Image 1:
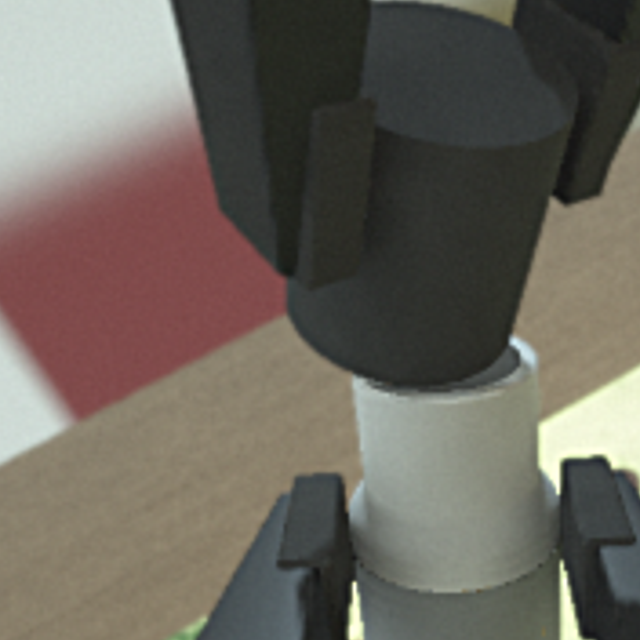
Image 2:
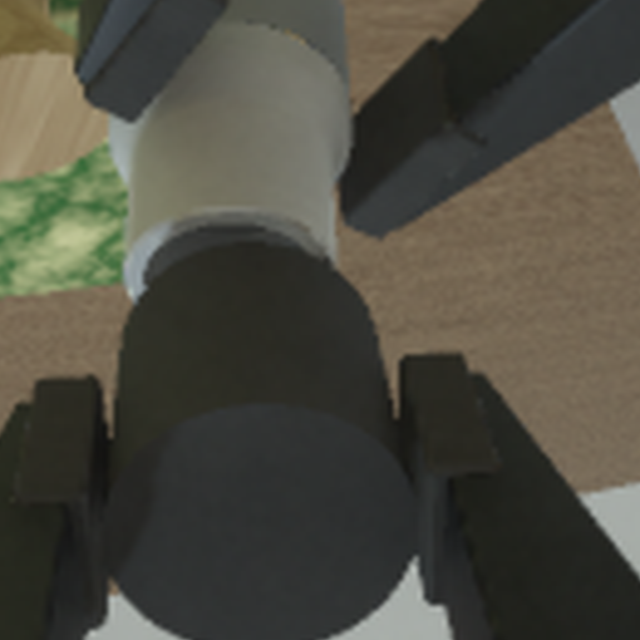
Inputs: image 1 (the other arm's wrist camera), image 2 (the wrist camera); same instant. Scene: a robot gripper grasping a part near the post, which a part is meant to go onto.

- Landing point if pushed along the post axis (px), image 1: (405, 350)
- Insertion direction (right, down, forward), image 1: [0.03, 0.87, 0.50]
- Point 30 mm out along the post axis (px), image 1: (424, 39)
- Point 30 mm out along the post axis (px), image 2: (232, 588)
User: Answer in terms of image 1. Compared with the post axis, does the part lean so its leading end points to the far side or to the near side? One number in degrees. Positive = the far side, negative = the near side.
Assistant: 21
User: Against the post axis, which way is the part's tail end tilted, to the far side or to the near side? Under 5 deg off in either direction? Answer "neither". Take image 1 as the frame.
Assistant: Near side
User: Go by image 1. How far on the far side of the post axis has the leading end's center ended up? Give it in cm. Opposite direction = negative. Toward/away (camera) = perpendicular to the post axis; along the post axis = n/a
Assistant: 0.34
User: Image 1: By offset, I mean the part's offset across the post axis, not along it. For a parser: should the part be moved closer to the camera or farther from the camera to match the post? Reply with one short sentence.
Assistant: It should be moved closer to the camera.
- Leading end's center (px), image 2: (249, 357)
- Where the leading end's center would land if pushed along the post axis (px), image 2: (248, 315)
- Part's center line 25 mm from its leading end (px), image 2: (260, 529)
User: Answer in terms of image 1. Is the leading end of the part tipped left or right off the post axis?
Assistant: Left
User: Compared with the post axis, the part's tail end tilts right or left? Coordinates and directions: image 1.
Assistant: Right
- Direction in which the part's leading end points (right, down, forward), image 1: [-0.20, 0.64, 0.74]
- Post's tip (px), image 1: (445, 360)
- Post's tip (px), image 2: (231, 281)
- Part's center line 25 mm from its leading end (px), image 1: (439, 76)
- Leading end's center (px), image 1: (401, 307)
